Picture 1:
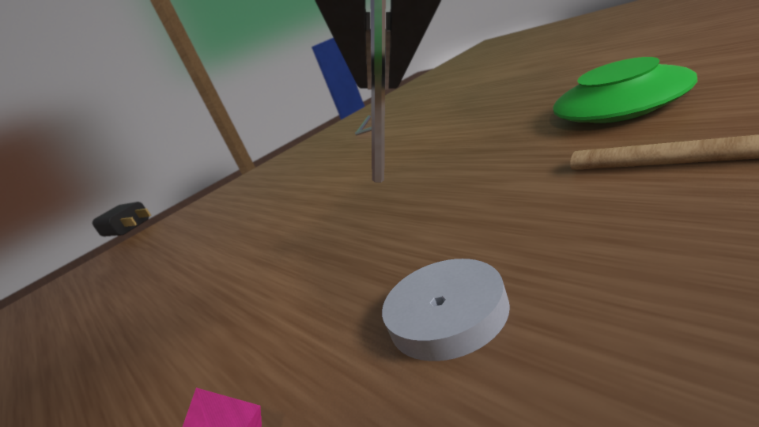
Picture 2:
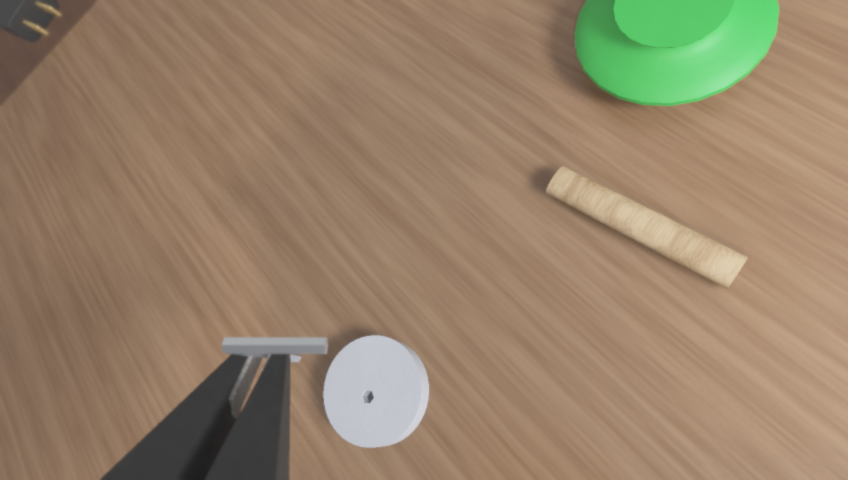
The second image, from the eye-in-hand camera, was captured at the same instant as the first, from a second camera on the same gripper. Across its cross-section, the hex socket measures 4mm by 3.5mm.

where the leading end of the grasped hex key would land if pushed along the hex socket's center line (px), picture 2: x=356, y=368
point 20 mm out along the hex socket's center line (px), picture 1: x=413, y=237
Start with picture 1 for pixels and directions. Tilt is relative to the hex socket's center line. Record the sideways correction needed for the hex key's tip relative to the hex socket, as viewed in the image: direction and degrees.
Right, 20°
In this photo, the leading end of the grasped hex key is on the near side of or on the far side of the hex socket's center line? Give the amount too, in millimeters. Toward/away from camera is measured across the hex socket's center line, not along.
8.9 mm to the far side
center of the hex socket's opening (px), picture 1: x=437, y=301
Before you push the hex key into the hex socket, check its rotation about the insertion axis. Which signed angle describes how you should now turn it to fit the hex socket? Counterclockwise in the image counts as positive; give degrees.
-8°
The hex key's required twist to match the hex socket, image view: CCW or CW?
CW
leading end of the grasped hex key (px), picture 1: x=378, y=180
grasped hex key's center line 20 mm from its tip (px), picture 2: x=274, y=353
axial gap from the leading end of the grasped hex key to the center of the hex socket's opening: 33.7 mm
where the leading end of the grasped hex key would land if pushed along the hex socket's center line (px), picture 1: x=420, y=287
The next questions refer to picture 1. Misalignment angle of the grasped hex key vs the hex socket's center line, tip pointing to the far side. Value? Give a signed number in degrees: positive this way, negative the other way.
+7
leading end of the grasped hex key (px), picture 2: x=295, y=356
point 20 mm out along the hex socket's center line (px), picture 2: x=334, y=393
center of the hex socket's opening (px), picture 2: x=367, y=396
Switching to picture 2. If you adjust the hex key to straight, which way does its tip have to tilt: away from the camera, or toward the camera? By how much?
Toward the camera, 21 degrees
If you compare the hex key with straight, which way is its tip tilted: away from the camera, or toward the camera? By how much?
Away from the camera, 21 degrees
